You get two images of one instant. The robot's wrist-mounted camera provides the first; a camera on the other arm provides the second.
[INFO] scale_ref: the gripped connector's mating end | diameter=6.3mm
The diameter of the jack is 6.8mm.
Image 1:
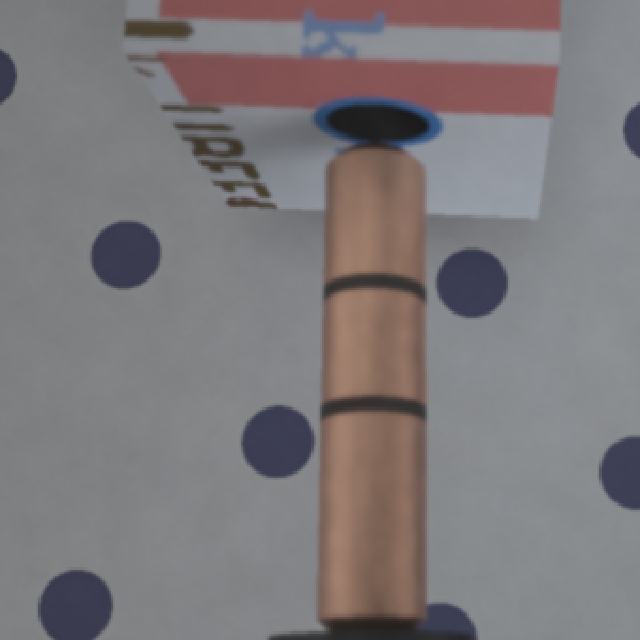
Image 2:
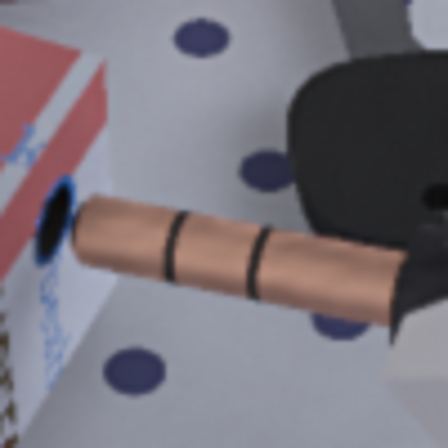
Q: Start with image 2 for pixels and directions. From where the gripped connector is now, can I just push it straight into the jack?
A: No. Tilt the gripped connector's back end 6° toward the bottom of the picture, pivoting on its leading end. Then slide it straight in.
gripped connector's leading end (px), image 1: [375, 157]
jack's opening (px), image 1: [378, 123]
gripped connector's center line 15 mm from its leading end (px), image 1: [373, 384]
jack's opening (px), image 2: [54, 221]
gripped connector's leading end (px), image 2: [79, 227]
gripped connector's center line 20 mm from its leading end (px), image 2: [298, 271]
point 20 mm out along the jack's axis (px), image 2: [267, 288]
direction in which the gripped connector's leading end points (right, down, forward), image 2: [-0.94, -0.20, 0.29]
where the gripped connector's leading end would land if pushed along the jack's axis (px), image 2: [54, 219]
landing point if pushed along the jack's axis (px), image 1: [378, 122]
